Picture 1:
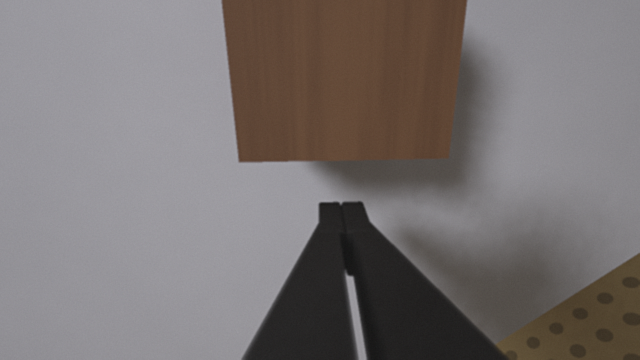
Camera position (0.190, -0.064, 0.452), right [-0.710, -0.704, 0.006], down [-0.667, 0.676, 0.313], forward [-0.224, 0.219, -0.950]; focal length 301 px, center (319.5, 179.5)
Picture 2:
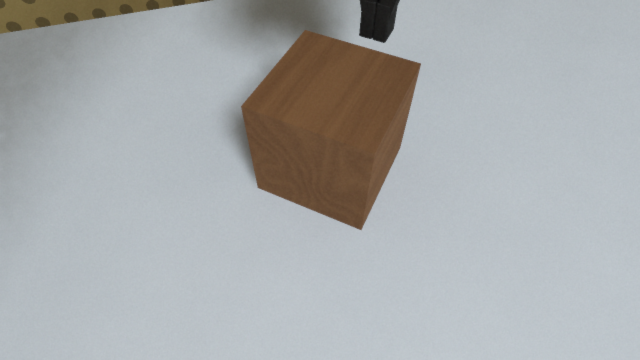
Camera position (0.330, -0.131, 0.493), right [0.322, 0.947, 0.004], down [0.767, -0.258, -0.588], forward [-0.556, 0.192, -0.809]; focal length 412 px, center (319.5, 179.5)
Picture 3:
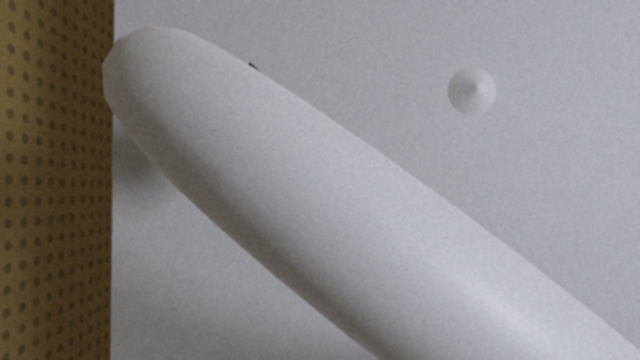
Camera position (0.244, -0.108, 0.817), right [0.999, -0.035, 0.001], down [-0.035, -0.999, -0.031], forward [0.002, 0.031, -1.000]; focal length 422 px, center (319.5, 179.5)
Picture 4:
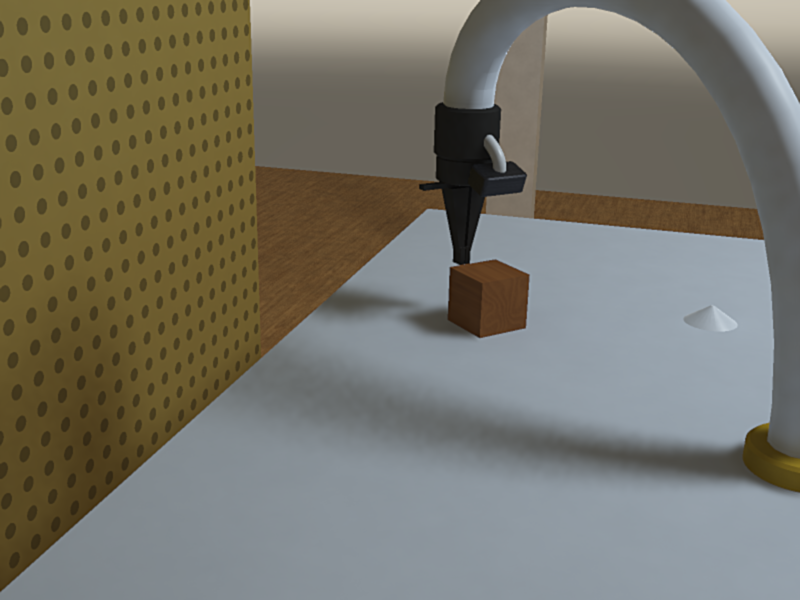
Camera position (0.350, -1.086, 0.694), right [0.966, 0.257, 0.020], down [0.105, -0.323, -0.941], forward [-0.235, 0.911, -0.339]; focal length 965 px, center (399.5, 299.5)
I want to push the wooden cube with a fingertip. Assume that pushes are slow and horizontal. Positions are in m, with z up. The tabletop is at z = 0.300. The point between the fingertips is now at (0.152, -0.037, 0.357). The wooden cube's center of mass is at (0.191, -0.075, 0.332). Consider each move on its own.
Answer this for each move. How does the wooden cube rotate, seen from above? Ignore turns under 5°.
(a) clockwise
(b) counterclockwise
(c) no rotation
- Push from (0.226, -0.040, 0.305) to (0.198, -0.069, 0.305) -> c
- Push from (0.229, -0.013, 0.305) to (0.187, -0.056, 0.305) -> b
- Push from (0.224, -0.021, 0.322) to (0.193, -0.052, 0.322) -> b
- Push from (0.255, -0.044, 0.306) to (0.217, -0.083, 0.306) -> a
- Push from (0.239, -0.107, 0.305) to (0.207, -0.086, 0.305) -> c
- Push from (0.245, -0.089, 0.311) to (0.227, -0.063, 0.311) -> b
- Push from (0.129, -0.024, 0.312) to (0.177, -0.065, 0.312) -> c
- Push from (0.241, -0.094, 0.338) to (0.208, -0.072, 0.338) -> b
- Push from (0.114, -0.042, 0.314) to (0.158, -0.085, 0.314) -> b
